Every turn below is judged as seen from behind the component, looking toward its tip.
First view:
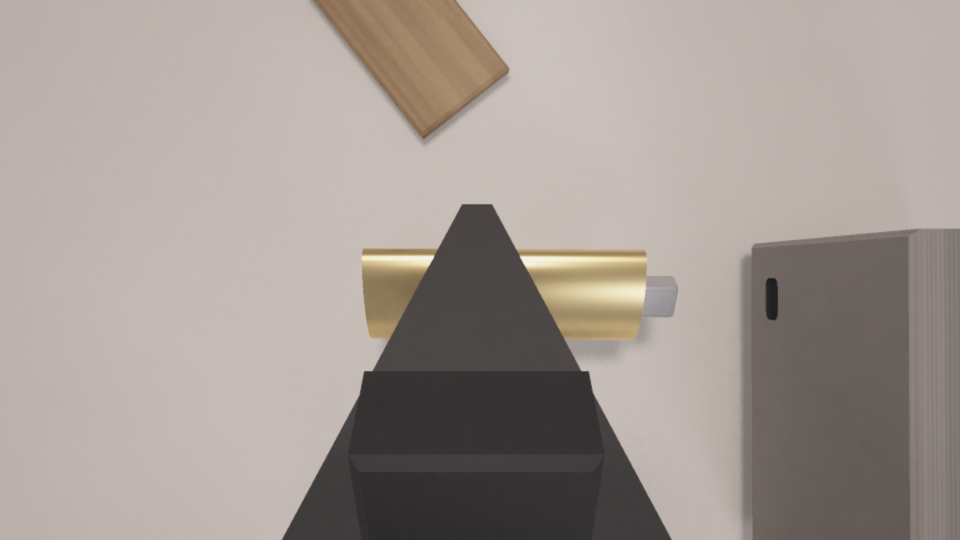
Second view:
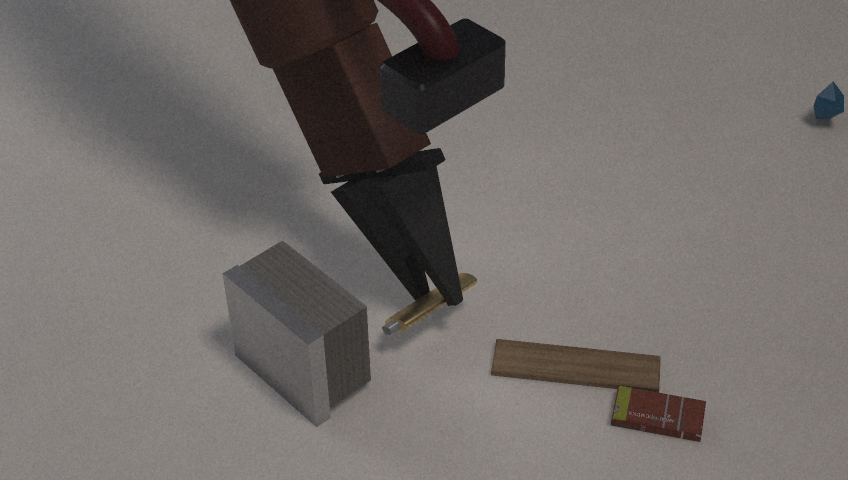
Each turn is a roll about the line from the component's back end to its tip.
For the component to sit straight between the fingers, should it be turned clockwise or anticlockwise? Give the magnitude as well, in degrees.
1 degree clockwise
